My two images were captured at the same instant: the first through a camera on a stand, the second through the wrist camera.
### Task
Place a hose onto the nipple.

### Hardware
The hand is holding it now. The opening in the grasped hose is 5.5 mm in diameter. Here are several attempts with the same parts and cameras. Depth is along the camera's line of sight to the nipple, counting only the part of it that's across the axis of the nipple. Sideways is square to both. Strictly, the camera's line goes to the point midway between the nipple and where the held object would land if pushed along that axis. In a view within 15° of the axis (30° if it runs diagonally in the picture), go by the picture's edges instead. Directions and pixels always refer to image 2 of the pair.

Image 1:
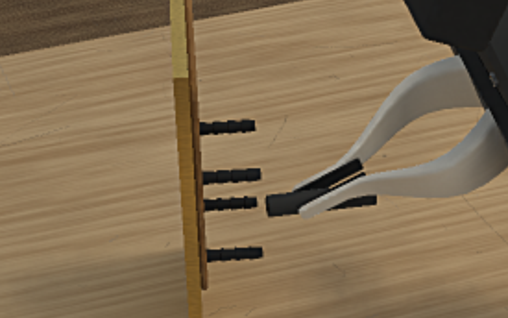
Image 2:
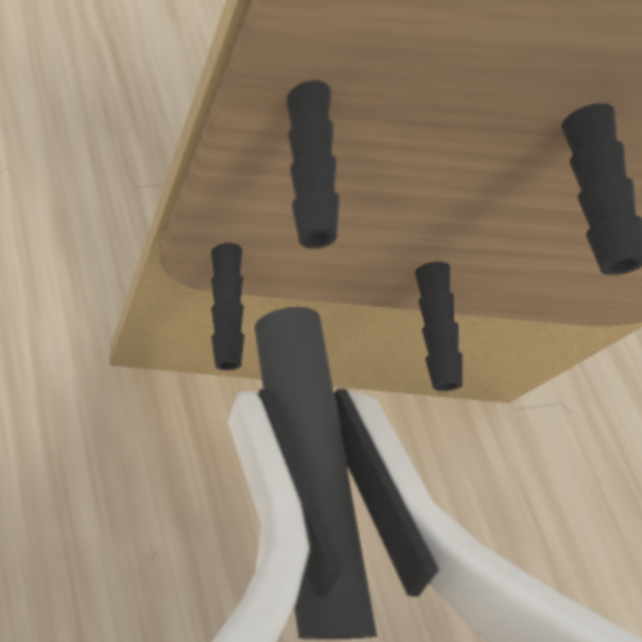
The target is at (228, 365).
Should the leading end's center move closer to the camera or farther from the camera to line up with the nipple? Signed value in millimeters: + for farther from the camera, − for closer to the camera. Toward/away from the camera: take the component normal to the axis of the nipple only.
17
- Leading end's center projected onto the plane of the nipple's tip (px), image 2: (285, 306)
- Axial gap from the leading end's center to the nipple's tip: 2 mm

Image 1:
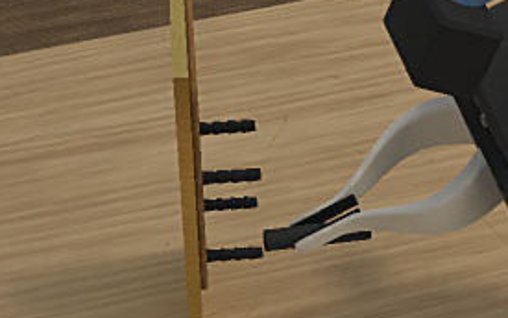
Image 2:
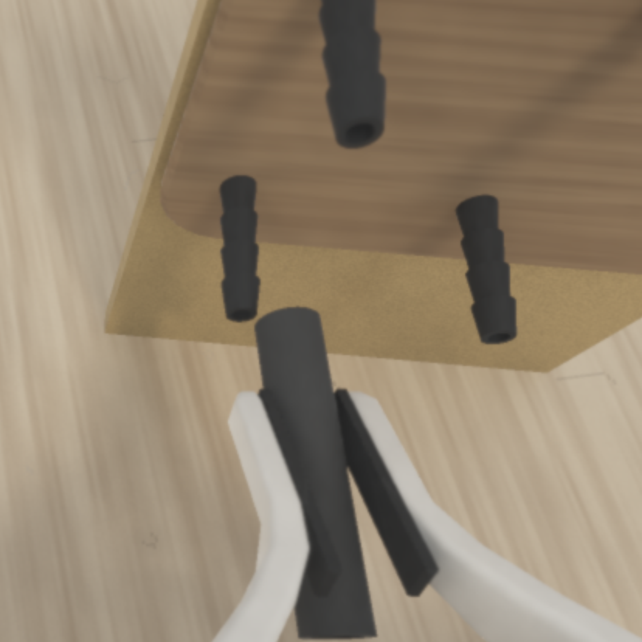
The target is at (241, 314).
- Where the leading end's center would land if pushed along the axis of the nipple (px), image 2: (286, 313)
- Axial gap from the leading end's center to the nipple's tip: 1 mm

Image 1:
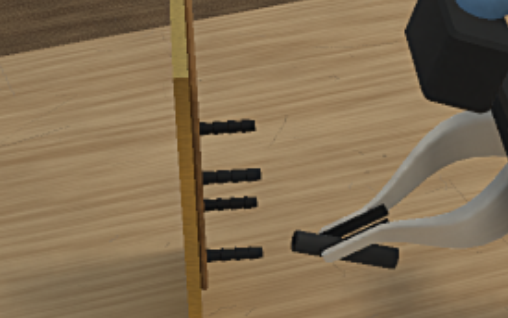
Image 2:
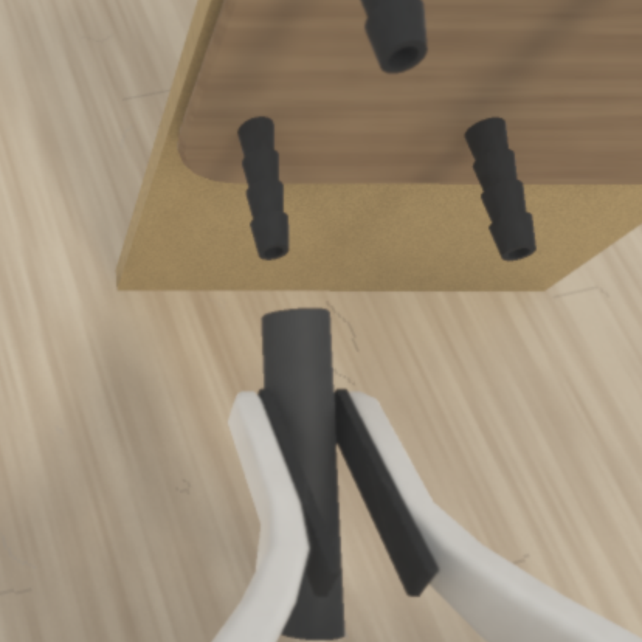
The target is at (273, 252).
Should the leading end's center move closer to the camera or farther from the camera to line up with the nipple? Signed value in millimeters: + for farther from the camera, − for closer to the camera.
4
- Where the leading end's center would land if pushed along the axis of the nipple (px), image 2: (283, 233)
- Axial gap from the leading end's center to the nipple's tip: 12 mm

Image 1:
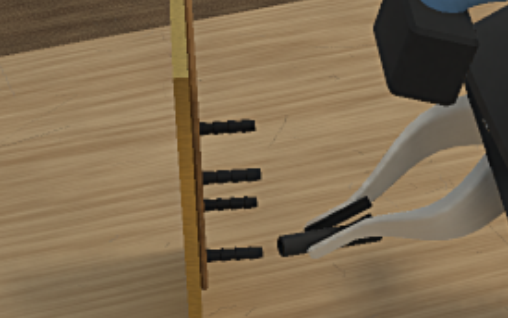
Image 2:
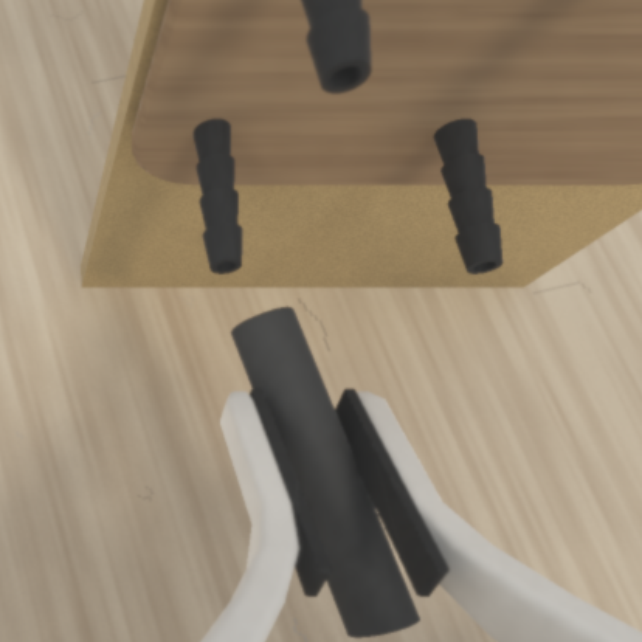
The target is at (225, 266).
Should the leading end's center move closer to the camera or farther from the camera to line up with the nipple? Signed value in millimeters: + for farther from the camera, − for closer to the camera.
-2
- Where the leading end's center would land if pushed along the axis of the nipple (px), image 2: (255, 270)
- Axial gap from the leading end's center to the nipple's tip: 7 mm

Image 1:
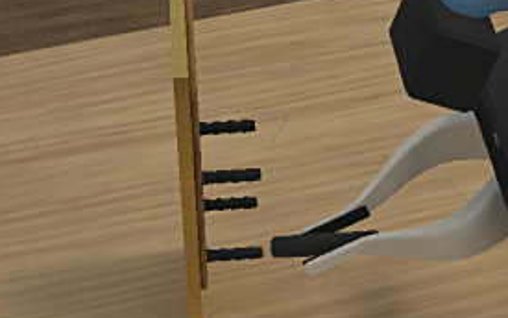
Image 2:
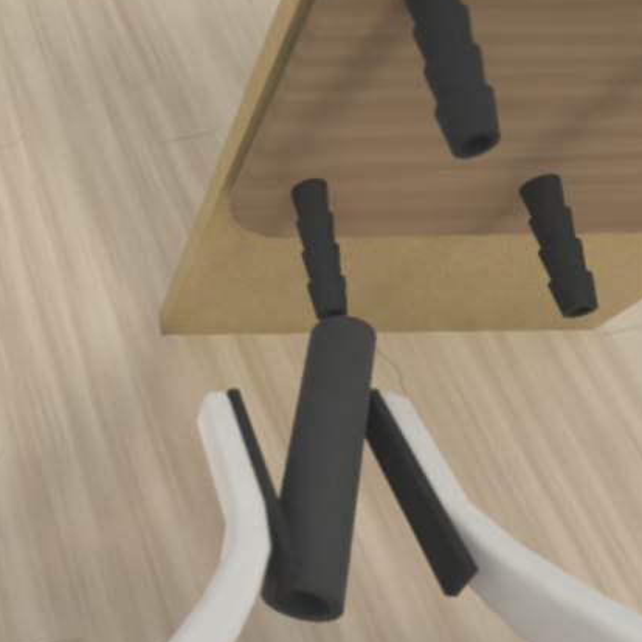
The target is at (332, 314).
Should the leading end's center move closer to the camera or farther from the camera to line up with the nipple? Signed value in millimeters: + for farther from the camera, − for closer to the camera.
2
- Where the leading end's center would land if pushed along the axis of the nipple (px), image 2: (337, 307)
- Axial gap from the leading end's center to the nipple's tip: 4 mm

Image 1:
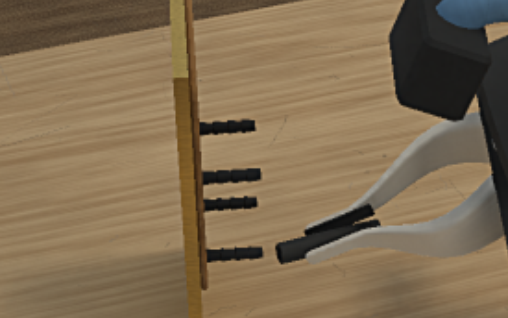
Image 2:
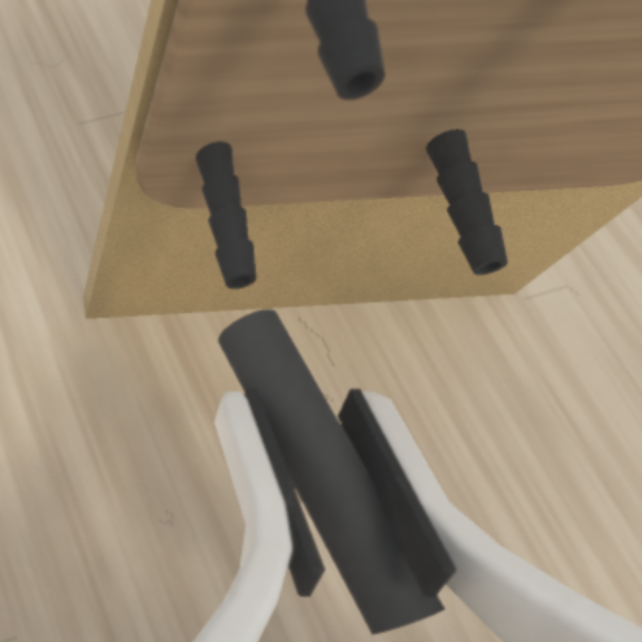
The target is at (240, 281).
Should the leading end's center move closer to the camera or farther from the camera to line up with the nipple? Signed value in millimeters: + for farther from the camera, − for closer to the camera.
-1
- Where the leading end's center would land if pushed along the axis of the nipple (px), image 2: (237, 285)
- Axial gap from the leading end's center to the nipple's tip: 6 mm
